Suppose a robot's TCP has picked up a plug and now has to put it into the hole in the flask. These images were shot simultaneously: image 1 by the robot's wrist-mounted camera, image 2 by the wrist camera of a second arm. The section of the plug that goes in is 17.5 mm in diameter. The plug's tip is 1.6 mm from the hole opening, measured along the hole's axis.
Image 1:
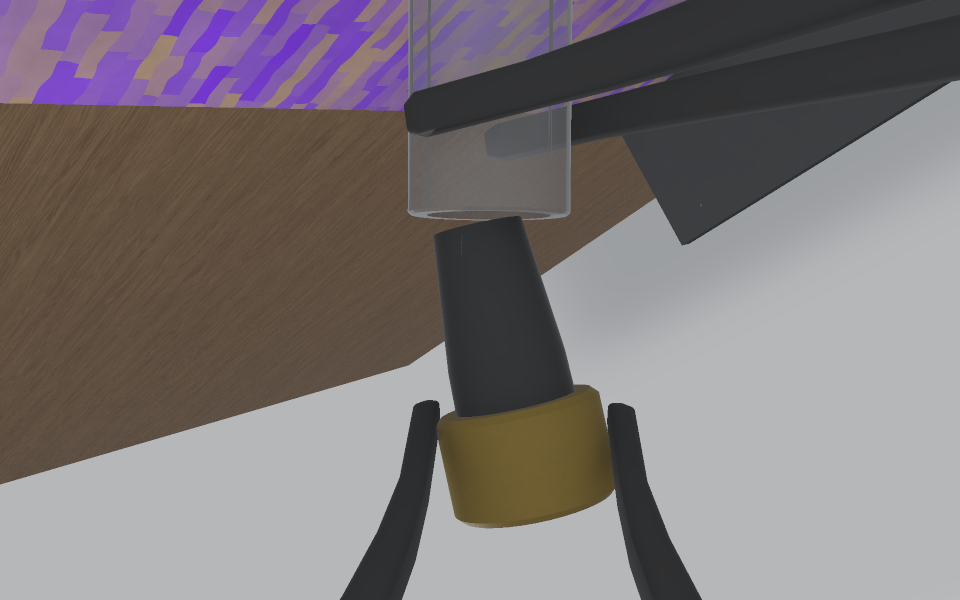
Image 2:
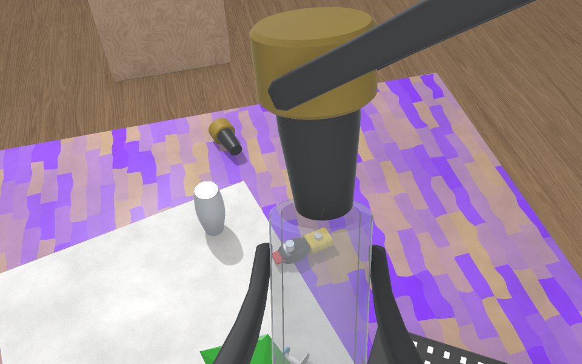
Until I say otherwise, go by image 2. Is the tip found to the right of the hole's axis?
yes
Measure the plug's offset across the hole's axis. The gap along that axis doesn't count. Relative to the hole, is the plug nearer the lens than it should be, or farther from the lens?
Farther
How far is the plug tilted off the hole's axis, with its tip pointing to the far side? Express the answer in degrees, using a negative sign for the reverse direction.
12
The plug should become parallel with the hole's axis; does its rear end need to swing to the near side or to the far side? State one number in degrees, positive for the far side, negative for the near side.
12
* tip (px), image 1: (477, 226)
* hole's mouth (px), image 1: (488, 215)
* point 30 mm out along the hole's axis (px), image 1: (487, 418)
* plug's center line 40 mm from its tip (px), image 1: (535, 492)
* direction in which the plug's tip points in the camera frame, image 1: [-0.21, -0.98, 0.00]
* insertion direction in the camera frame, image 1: [0.01, -1.00, -0.03]
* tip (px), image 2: (324, 203)
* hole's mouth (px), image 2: (320, 213)
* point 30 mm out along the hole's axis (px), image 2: (322, 81)
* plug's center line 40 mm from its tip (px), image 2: (312, 30)
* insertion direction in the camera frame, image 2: [0.01, 0.94, 0.33]
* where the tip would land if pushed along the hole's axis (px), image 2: (323, 210)
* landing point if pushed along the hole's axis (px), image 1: (477, 215)
